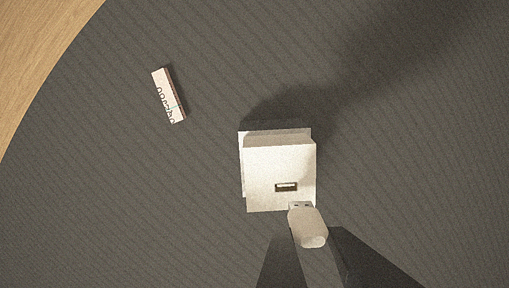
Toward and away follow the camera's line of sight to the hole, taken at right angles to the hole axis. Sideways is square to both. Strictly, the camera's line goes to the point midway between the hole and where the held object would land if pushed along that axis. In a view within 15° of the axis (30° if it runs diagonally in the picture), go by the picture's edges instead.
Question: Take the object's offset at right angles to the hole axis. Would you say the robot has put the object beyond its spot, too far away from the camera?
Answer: Yes

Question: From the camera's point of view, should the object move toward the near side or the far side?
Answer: Toward the near side.

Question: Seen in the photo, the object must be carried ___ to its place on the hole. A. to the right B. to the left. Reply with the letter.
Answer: B

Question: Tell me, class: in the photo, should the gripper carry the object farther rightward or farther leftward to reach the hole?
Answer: It should carry it farther leftward.

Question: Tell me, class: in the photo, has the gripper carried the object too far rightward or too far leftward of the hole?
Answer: It has carried it too far rightward.

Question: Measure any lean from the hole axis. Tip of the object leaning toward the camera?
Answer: No
